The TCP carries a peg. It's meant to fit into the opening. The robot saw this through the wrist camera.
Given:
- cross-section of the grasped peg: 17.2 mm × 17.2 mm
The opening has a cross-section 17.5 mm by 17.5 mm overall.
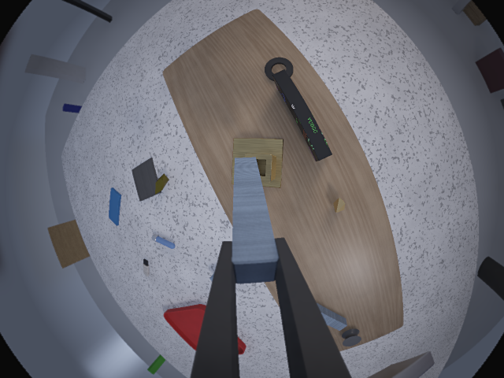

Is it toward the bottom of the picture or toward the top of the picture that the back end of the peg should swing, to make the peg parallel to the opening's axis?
Up
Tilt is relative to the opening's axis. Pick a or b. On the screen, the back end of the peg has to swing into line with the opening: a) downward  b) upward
b
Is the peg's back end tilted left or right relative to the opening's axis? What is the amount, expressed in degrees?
Right, 17°
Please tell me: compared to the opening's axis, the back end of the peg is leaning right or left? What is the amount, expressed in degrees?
Right, 17°
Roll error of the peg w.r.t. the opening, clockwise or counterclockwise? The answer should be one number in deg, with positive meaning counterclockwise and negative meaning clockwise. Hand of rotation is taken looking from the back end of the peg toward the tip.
1
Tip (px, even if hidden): (245, 166)
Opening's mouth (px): (257, 167)
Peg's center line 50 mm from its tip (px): (248, 201)
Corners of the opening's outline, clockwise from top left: (249, 158), (266, 159), (265, 176), (249, 175)
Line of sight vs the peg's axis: 25°
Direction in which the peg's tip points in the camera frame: [-0.07, -0.53, 0.85]
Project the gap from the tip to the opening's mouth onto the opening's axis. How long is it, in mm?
Can't tell exactly from nearly end-on: probably 23 to 43 mm. A look from the side would settle it.
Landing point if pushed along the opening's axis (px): (256, 166)
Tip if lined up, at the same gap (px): (247, 168)
